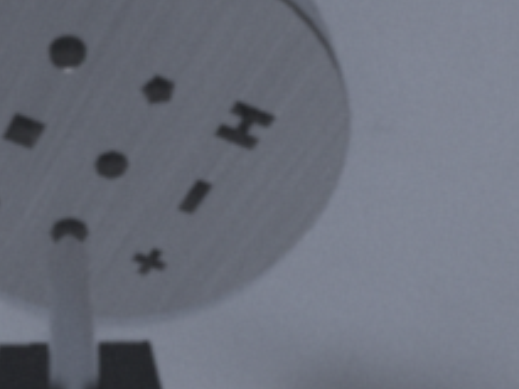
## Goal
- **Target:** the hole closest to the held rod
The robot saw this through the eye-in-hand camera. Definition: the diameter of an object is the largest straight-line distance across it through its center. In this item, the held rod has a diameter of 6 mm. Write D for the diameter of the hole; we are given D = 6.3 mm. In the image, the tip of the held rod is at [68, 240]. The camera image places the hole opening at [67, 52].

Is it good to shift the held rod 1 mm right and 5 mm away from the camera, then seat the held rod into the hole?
Not yet. That move goes the wrong way. Shift the held rod 1 mm right and 5 mm toward the camera. Then slide it straight in.
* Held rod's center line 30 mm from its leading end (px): [73, 385]
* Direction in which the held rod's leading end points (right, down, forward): [-0.01, -0.71, 0.71]
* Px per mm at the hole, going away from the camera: 5.3
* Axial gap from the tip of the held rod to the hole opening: 42 mm
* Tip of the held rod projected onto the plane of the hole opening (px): [61, 78]
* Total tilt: 2°
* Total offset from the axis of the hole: 5 mm
